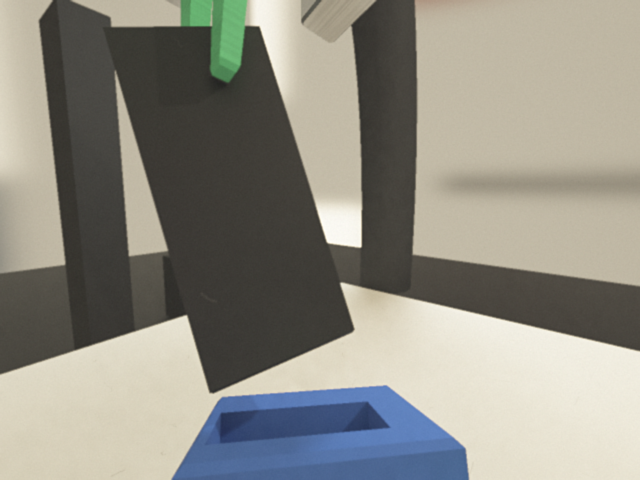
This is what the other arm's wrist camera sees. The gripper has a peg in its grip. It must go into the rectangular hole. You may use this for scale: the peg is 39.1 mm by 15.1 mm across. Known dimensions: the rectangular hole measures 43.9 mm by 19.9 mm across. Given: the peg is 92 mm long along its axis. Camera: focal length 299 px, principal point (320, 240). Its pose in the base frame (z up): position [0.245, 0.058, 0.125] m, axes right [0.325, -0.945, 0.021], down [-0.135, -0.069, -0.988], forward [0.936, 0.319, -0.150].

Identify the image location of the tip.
(283, 354)
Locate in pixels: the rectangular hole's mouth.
(299, 419)
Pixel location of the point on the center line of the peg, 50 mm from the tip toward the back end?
(231, 182)
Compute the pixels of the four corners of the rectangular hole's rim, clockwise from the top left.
(220, 412), (367, 401), (391, 427), (204, 445)
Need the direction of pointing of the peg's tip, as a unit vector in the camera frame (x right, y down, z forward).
[0.30, 0.95, -0.04]
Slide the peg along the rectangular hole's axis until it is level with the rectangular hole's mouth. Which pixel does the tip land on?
(283, 421)
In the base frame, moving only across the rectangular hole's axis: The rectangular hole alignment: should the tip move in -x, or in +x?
+x
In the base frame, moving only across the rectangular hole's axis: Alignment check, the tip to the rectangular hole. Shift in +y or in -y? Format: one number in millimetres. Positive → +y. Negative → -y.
-3.5
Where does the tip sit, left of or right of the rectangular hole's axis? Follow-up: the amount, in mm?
Left, 4.1 mm
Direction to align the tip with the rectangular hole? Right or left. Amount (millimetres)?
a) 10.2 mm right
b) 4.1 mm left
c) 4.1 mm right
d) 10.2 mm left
c
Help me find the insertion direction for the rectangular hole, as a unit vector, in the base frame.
[-0.30, -0.15, -0.94]
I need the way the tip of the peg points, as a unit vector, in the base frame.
[-0.07, -0.36, -0.93]
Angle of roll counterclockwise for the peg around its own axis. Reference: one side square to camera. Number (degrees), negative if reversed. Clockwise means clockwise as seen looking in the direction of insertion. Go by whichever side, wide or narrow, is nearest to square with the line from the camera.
+8
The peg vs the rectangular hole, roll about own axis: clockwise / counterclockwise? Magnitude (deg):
Counterclockwise, 11°
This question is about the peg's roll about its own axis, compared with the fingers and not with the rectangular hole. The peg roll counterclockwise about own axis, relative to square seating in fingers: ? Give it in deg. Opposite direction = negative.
-21
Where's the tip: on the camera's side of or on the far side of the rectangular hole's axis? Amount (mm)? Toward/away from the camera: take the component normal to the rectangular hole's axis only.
Camera's side, 0.6 mm
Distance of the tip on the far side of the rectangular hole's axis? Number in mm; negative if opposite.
-0.6
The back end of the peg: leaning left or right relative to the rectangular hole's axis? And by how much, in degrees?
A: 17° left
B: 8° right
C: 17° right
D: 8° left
A
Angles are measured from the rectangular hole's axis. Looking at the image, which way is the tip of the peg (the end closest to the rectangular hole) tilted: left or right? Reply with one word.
right
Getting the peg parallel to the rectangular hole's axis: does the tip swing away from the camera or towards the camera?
Towards
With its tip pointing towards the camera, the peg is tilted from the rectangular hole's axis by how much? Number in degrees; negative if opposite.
-7
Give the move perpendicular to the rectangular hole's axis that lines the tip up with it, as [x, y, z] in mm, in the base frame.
[2.3, -3.5, -0.2]
